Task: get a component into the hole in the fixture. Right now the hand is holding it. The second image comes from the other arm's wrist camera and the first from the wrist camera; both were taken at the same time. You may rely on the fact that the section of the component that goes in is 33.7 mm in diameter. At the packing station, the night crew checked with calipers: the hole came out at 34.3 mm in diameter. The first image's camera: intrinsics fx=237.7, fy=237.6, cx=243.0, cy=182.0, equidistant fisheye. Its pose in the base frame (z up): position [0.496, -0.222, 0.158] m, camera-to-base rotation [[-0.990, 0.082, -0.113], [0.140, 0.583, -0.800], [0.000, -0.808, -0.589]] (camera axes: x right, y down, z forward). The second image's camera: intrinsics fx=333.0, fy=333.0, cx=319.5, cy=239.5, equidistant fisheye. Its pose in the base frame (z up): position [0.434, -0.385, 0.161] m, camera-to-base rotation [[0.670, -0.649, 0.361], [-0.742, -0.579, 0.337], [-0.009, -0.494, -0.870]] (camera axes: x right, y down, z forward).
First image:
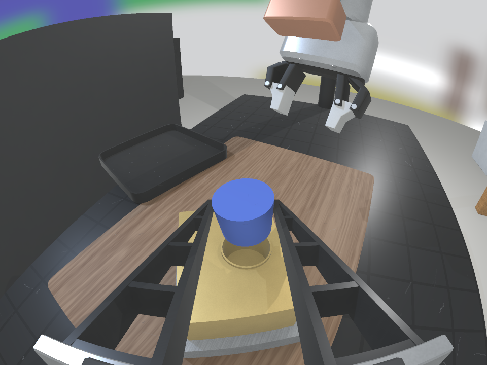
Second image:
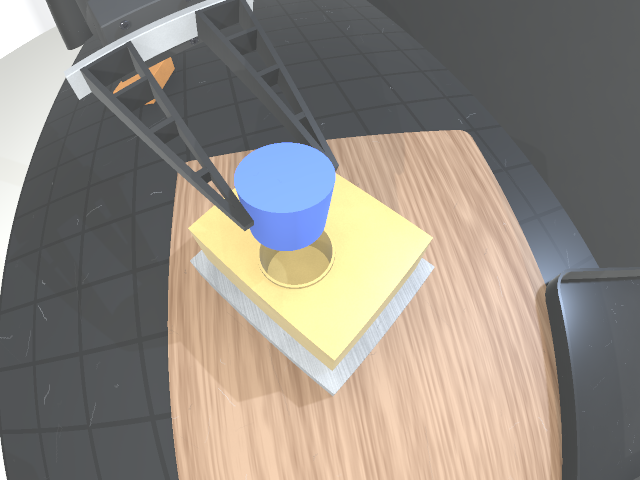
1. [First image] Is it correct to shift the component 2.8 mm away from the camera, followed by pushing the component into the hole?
No. Tilt the component's back end 6 degrees right and 3 degrees away from the camera, pivoting on its lower end. Then make that move, and guide it straight in.
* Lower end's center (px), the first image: (246, 226)
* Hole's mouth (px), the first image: (246, 246)
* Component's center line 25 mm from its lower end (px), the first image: (242, 197)
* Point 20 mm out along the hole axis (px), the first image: (246, 227)
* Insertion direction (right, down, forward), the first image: [0.00, 0.81, 0.59]
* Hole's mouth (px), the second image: (295, 250)
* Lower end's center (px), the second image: (287, 218)
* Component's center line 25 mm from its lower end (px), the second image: (284, 174)
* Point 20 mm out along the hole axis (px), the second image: (292, 228)
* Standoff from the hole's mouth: 23.8 mm
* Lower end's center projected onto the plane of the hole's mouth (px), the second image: (291, 246)
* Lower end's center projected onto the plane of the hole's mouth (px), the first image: (246, 249)
